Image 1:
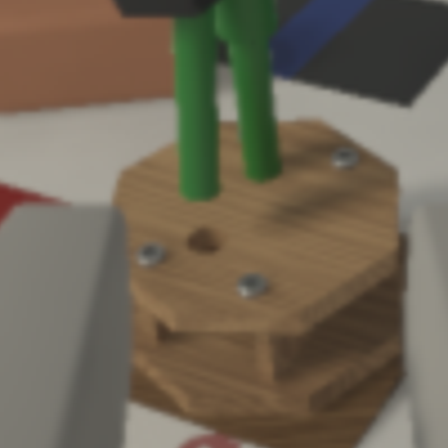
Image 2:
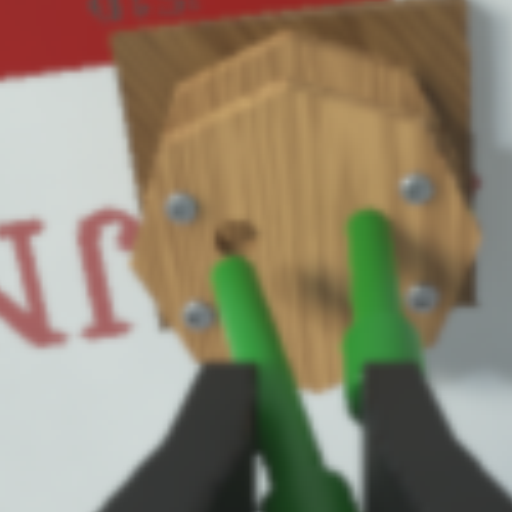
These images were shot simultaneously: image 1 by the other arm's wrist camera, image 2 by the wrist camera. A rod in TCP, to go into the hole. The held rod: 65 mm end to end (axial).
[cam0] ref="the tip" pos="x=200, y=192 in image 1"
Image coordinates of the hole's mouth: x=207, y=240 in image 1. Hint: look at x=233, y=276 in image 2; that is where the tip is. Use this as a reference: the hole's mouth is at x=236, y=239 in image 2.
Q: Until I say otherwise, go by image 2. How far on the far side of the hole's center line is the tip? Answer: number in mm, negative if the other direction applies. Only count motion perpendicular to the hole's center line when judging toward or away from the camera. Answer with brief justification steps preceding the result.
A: Image 2: tip at x=233, y=276, hole at x=236, y=239
Image 1: tip at x=200, y=192, hole at x=207, y=240
Let g be the gap along the axis, d the offset away from image 2's camera, and s the offset to the right in image 2
s ≈ 0.0 mm
In image 2 it looks 5.7 mm out along the axis: 0.5 g + 0.86 d = 5.7
In image 1 it looks 8.4 mm out along the axis: 0.75 g - 0.48 d + 0.45 s = 8.4
Solving: g = 11.3 mm, d = 0.1 mm
Answer: 0.1
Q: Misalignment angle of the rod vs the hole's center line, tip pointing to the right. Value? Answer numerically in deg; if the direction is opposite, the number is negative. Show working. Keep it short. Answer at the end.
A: Tip at x=233, y=276
50 mm back along its center line: x=301, y=487
If it were straight, that would be at x=213, y=508
The difference has a component of 85.7 px to the right
At about 8.73 px/mm, that's 85.7 / 8.73 = 9.8 mm
Its rear end leans asin(9.8 / 50) = 11° that way, so its tip points to the left
Answer: -11
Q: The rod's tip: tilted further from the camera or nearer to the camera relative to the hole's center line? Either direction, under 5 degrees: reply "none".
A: none
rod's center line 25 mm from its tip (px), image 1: x=195, y=59
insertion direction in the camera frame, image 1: [0.09, 0.77, 0.63]
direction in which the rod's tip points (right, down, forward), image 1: [0.01, 0.88, 0.47]
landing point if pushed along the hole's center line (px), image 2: x=237, y=239
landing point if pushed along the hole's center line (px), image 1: x=207, y=240
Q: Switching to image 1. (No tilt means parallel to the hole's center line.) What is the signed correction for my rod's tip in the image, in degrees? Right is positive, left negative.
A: 6°
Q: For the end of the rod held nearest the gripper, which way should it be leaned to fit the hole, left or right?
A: left
